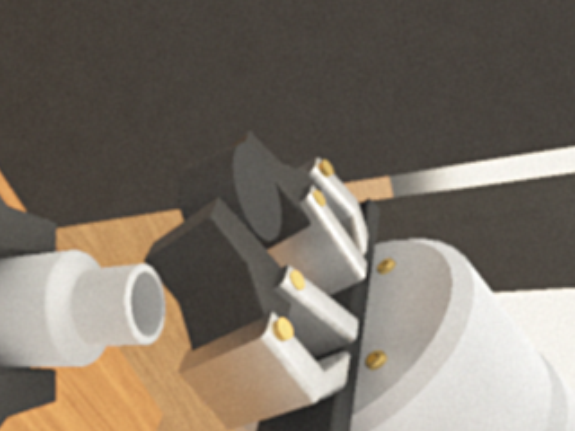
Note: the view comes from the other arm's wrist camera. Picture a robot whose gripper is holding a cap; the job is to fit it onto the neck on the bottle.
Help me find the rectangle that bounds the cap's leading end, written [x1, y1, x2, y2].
[176, 164, 228, 256]
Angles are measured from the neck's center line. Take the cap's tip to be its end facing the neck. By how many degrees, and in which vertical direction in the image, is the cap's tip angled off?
10° down
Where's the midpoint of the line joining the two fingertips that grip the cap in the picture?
[198, 193]
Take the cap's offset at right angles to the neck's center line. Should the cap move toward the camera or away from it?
toward
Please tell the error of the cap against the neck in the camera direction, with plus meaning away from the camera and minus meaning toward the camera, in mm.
+27 mm
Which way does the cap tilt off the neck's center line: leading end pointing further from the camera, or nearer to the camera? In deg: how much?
6° further
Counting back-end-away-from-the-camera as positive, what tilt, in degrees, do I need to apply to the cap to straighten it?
6 degrees
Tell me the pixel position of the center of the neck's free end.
[147, 304]
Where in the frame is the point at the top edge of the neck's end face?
[143, 264]
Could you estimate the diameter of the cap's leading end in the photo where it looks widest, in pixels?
96
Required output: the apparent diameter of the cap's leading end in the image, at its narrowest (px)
45
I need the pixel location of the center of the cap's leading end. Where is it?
[203, 210]
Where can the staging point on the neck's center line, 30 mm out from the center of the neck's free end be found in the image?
[294, 295]
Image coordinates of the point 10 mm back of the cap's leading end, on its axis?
[241, 197]
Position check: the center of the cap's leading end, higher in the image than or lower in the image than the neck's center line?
higher
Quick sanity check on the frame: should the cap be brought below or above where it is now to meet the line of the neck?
Below
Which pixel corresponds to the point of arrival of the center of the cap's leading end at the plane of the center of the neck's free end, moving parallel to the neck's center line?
[193, 212]
